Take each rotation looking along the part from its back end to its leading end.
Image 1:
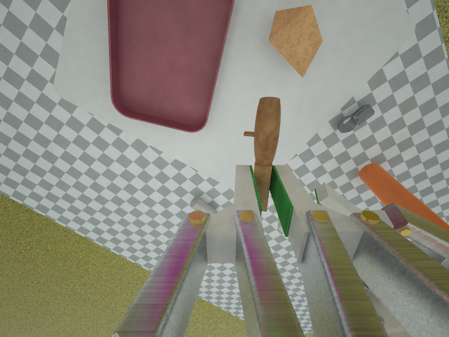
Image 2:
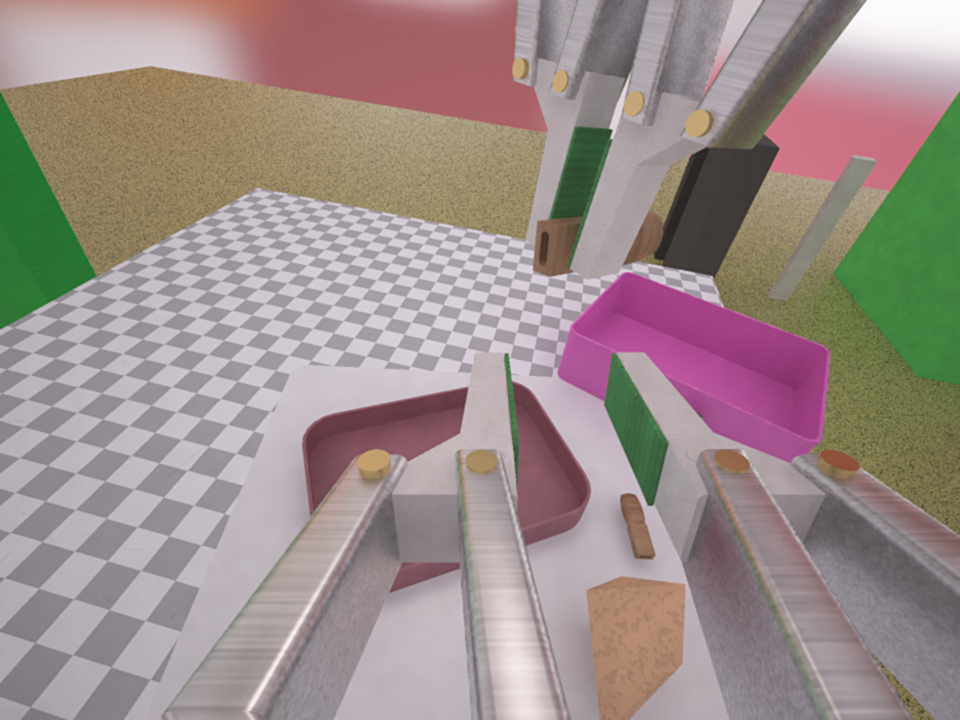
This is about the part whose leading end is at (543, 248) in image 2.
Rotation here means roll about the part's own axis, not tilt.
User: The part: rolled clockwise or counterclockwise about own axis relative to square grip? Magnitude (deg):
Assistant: Clockwise, 14°
